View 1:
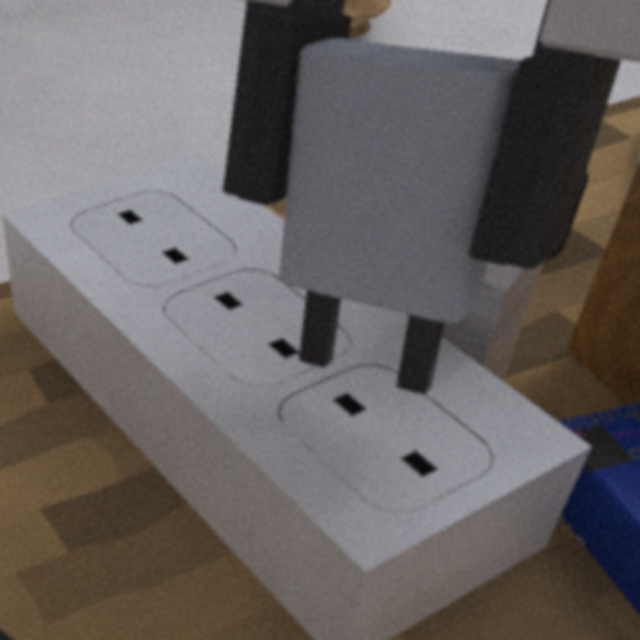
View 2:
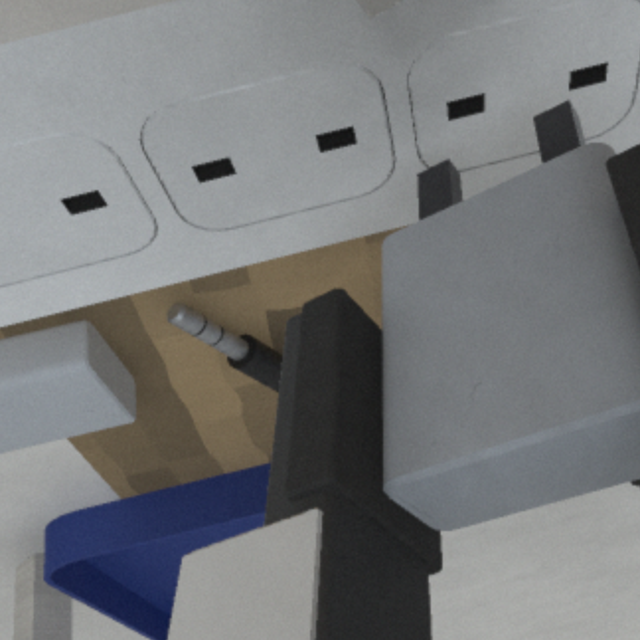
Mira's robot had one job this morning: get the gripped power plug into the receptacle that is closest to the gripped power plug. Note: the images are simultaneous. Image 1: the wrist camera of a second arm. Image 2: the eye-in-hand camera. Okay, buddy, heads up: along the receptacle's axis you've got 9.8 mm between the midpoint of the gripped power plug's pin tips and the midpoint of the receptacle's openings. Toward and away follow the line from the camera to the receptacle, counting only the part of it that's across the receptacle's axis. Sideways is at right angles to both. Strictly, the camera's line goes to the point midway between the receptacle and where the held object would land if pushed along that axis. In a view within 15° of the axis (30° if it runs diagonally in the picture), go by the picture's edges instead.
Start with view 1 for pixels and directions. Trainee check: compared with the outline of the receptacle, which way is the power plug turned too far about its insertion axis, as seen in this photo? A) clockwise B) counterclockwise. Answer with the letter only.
B
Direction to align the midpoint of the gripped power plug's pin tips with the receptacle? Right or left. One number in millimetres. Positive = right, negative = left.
7
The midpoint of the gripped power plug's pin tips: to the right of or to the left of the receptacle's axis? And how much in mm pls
Left, 7 mm
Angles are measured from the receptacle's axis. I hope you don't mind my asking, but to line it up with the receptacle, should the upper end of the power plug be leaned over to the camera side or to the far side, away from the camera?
Camera side
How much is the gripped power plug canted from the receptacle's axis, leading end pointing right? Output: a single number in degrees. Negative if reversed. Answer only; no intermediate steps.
3
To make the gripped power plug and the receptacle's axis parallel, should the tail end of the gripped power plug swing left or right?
Right
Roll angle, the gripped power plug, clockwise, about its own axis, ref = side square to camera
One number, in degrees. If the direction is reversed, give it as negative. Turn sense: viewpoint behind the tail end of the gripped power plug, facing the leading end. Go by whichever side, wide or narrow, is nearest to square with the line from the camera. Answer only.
18
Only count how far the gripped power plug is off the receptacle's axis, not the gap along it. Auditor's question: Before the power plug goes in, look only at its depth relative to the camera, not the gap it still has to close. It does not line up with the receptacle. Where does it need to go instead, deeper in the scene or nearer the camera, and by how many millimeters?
Nearer the camera, 5 mm
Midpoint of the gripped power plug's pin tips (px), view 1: (363, 375)
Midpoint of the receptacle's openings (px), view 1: (383, 433)
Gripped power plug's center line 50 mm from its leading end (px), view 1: (402, 125)
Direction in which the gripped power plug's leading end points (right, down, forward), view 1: [-0.02, 0.82, 0.57]
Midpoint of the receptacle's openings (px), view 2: (527, 91)
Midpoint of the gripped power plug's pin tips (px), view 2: (495, 144)
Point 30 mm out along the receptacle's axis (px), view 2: (585, 222)
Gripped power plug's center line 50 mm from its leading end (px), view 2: (530, 392)
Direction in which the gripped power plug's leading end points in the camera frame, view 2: [0.00, -0.76, 0.65]
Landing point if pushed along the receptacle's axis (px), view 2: (479, 104)
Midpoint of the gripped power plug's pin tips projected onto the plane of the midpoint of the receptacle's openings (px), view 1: (356, 410)
